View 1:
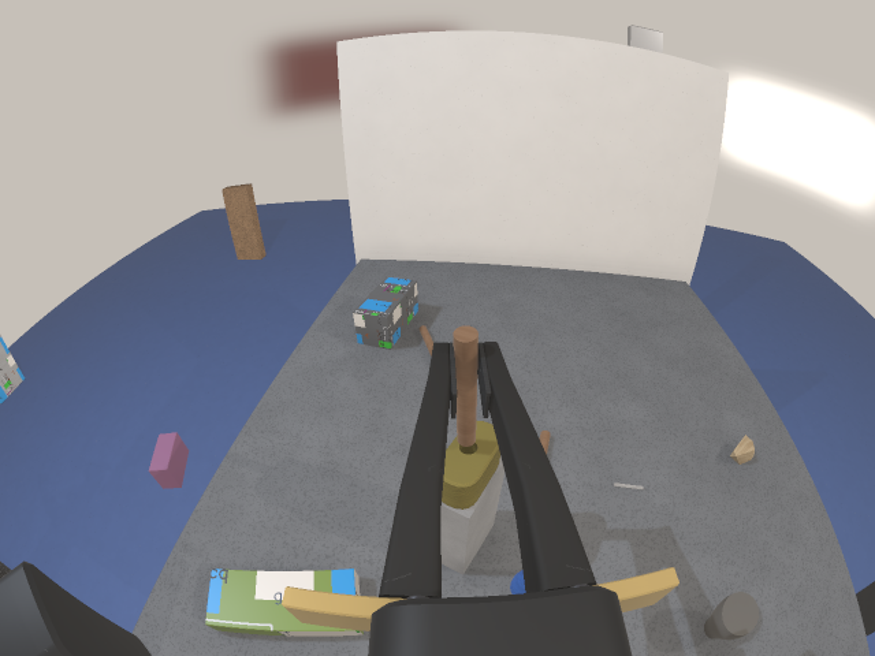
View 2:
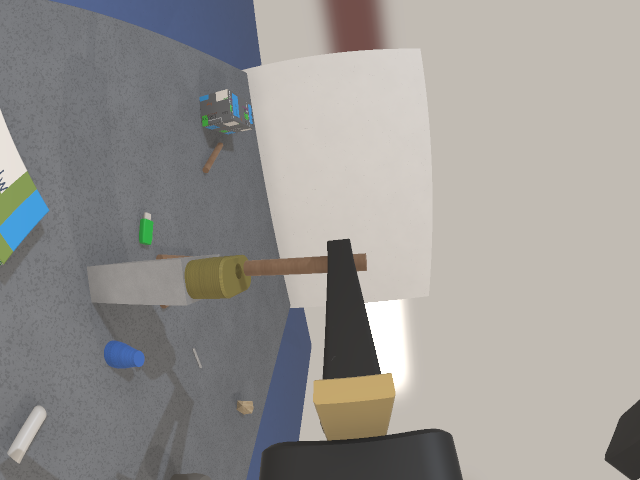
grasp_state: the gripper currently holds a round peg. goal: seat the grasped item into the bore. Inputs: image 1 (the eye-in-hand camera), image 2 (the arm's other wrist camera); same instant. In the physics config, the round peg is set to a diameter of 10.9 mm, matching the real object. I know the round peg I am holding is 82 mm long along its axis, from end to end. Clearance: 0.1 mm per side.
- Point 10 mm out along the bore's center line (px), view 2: [251, 270]
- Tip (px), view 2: [247, 268]
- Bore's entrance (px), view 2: [238, 271]
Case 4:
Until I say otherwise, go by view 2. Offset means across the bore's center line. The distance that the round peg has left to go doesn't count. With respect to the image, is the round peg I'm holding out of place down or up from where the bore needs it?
up
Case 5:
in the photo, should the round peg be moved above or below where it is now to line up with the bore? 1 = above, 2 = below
2
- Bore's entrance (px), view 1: [468, 447]
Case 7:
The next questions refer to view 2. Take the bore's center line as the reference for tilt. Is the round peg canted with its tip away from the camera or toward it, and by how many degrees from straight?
Tip away from the camera, 6.1°
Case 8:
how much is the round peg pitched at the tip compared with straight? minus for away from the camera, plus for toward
-6.1°
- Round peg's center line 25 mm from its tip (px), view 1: [466, 413]
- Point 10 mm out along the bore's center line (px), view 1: [469, 436]
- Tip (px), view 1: [466, 438]
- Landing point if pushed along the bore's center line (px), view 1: [466, 445]
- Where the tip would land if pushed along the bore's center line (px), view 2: [238, 268]
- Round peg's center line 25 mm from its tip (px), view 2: [280, 266]
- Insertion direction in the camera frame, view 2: [-0.99, 0.09, 0.12]
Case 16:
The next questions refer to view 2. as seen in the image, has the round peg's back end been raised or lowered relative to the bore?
it's been lowered.
